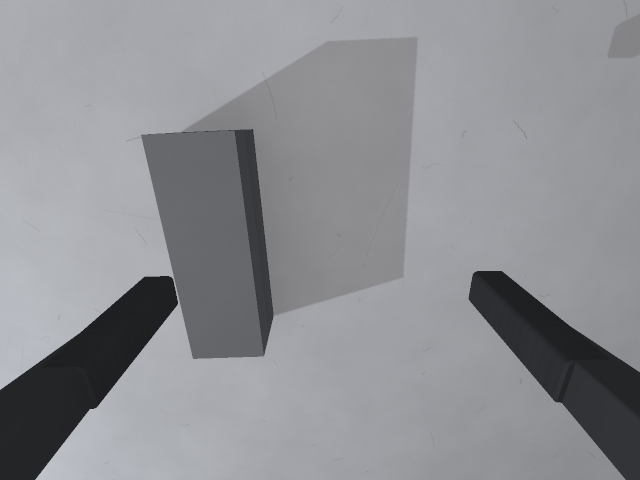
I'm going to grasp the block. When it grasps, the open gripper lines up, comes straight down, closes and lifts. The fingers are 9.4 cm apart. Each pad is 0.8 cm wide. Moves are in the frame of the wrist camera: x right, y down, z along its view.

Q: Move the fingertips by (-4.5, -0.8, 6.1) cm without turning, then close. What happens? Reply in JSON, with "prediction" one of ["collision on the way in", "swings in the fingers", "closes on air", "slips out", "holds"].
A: {"prediction": "holds"}

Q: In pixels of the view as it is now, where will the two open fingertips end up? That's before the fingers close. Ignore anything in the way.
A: (143, 255) and (324, 252)
